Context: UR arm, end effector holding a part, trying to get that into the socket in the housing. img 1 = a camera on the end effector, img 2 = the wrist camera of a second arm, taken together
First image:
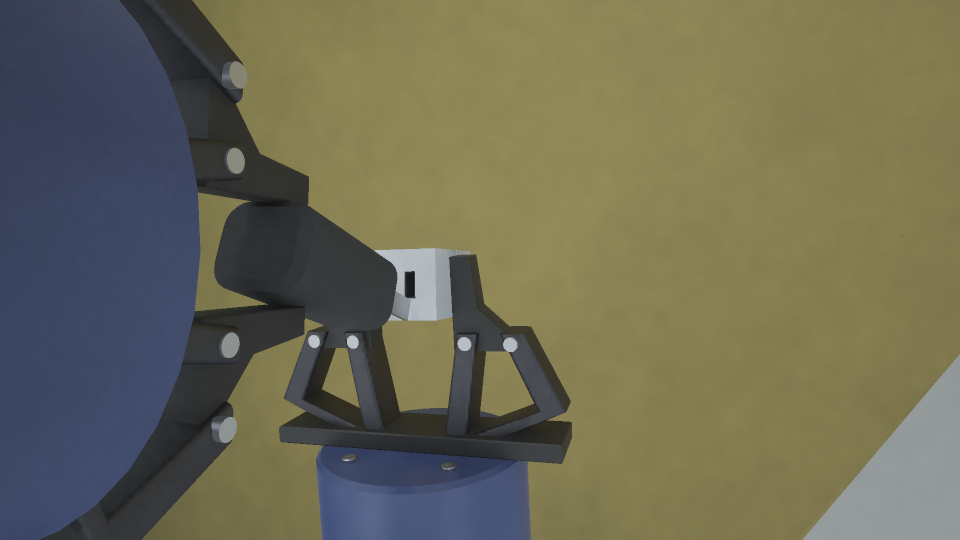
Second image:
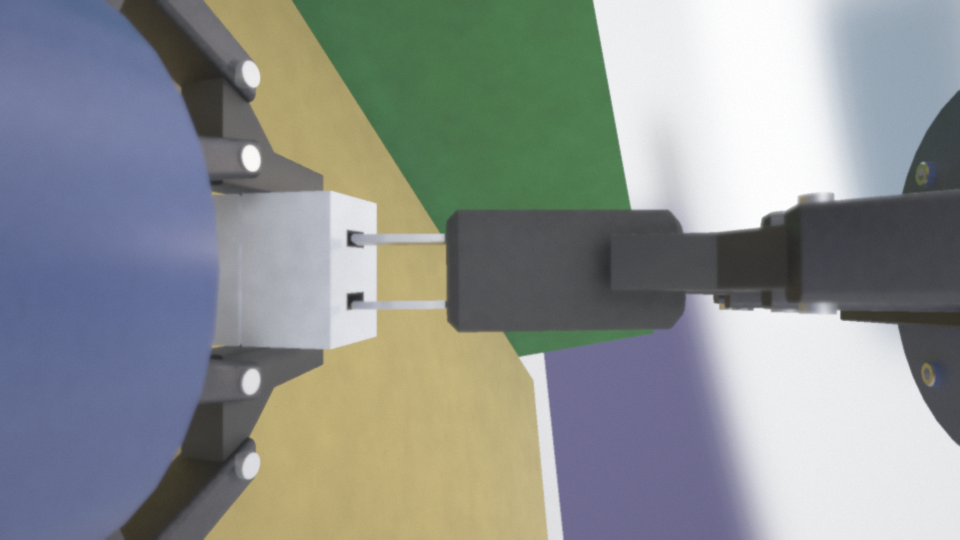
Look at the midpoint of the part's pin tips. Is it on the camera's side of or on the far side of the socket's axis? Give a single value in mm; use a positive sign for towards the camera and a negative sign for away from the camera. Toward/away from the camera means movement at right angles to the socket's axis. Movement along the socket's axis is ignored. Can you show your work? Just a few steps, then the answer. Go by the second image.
The second image: tip at (353, 272), socket at (355, 270)
The first image: tip at (388, 309), socket at (390, 285)
Let g be the gap along the axis, d the offset away from the second image's camera, and s the offset downward in the second image
s ≈ 0.6 mm
In the second image it looks -0.3 mm out along the axis: 0.91 g + 0.42 d = -0.3
In the first image it looks 7.3 mm across the axis (down is positive): -1.0 d + 0.05 s = 7.3
Solving: g = 3.0 mm, d = -7.3 mm
=> 7.3

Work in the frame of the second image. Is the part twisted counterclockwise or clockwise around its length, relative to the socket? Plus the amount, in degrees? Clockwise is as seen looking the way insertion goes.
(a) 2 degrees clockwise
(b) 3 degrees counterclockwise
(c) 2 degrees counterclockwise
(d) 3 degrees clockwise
d

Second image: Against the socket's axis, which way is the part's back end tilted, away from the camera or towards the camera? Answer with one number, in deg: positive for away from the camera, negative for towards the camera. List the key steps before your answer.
If it were straight, the part would be seen about 65° from end-on
It's seen about 82° from end-on
Its back end leans 82 - 65 = 17° away from the camera, so its tip points towards the camera
=> 17
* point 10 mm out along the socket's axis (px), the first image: (375, 286)
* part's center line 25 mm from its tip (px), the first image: (347, 288)
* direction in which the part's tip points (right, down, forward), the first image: [0.29, 0.29, 0.91]
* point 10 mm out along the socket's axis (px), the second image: (401, 270)
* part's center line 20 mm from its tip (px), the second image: (457, 271)
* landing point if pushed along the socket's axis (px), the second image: (339, 272)
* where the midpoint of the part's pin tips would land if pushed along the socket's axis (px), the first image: (392, 308)
